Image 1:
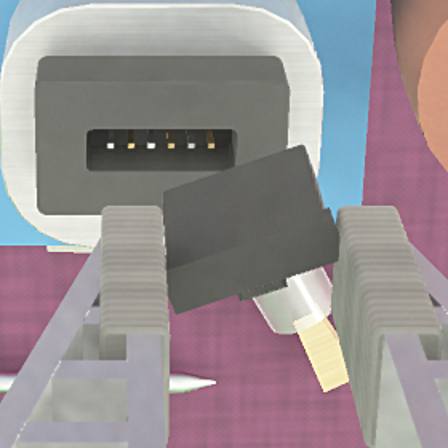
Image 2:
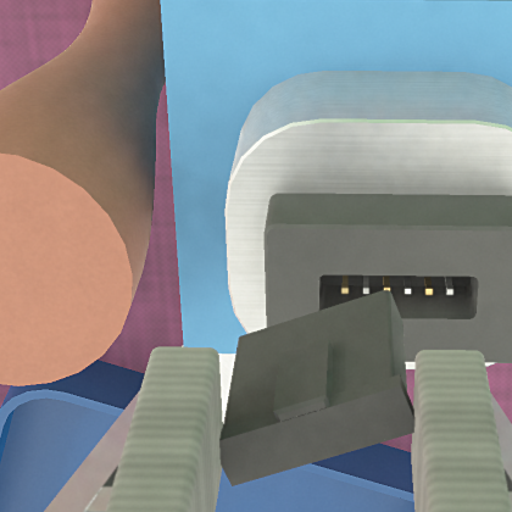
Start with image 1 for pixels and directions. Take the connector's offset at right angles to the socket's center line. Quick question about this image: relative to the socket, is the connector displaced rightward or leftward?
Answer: It's displaced rightward.
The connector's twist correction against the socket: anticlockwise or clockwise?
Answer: The twist correction is clockwise.
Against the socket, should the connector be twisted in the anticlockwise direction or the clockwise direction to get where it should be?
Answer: clockwise
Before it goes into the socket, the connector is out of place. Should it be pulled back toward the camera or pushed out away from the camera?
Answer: Pulled back
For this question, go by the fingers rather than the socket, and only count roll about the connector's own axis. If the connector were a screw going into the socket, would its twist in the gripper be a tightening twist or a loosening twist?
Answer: It would be a loosening twist of 21 degrees.
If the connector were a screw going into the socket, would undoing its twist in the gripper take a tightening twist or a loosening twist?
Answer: It would take a tightening twist of 21 degrees.
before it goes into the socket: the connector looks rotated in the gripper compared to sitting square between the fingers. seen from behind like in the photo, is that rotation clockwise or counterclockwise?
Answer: counterclockwise
